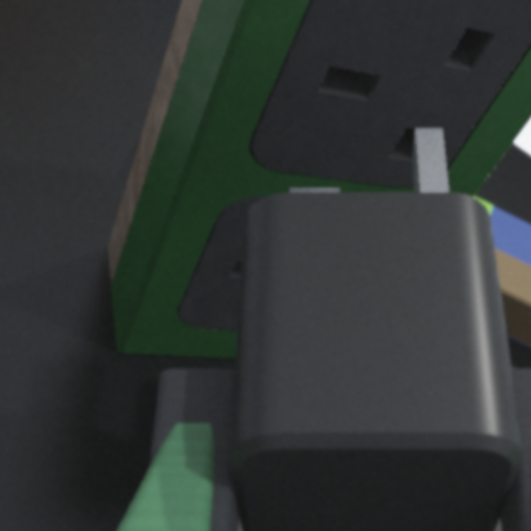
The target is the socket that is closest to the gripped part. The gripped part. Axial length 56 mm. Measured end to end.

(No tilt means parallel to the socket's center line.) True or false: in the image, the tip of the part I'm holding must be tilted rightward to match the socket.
False
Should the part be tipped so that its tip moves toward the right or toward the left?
Its tip should move toward the left.
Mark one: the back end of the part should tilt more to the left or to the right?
right
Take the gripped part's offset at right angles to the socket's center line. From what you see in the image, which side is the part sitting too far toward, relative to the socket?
The left
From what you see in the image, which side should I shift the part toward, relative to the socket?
The right
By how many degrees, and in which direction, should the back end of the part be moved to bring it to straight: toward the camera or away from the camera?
6°, away from the camera
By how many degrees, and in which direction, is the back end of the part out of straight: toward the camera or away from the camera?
6°, toward the camera
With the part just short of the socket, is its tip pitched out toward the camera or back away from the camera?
Back away from the camera
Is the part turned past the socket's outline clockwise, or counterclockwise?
counterclockwise
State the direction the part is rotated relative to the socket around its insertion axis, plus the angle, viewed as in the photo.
counterclockwise, 21°
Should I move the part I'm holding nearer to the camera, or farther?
I should move it nearer.
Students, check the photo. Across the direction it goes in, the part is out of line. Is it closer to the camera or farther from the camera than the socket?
Farther
